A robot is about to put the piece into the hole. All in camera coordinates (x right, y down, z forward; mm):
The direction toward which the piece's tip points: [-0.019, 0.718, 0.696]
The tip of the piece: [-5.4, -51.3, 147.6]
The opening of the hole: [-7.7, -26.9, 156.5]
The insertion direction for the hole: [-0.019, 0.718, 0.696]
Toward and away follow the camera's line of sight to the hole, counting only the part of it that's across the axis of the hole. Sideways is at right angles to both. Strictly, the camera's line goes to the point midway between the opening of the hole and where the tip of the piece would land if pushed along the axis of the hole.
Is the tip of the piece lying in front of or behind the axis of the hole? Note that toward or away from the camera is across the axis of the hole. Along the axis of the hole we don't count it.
behind
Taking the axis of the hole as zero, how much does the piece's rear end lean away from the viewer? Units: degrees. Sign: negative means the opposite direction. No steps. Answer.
0
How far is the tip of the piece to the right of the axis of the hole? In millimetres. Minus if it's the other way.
2
